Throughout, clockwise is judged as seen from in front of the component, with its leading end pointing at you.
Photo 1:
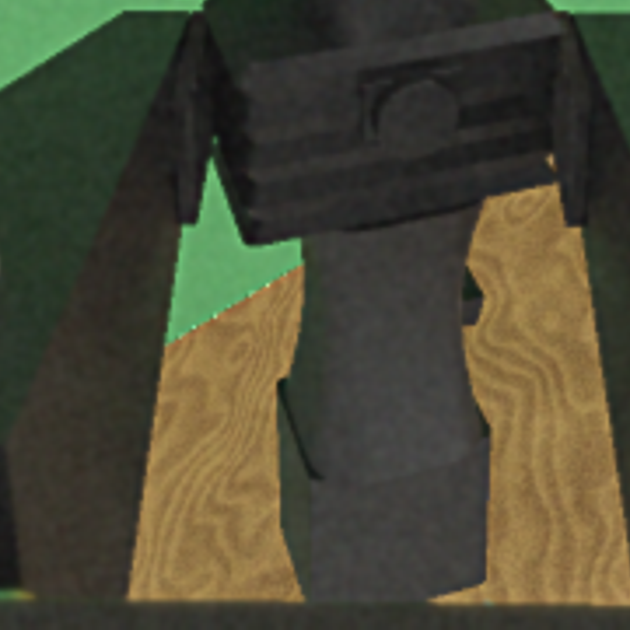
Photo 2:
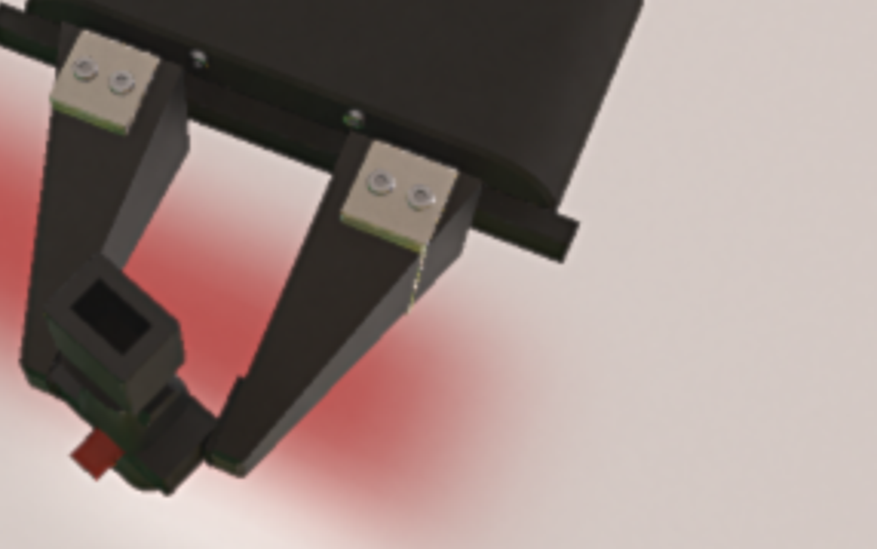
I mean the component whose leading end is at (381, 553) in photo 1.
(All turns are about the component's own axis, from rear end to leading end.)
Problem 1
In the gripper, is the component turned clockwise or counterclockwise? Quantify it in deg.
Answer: 19° clockwise
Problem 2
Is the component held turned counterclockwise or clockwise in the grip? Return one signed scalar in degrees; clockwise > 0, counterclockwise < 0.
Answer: 19
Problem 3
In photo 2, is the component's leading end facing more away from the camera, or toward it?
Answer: toward
